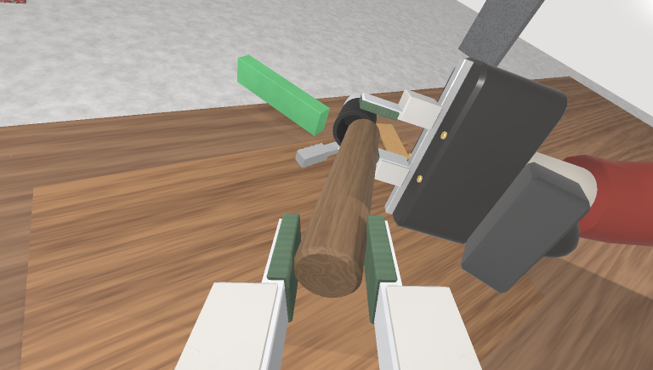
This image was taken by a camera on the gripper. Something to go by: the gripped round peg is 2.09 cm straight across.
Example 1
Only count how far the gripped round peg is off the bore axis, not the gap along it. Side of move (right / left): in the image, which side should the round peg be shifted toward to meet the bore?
Left
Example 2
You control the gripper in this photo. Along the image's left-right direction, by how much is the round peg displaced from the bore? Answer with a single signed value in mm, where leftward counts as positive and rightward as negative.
-6.2 mm
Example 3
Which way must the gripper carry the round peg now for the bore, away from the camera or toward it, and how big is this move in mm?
Away from the camera, 1.7 mm.
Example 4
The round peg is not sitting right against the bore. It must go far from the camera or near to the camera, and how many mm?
Far from the camera, by 1.7 mm.
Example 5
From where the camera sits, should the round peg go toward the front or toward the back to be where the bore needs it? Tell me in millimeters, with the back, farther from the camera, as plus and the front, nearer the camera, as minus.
+1.7 mm
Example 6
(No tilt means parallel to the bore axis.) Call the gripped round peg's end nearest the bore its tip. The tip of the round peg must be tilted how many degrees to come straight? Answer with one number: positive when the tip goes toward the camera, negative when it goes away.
-2°
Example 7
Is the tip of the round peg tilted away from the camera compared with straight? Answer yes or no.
no
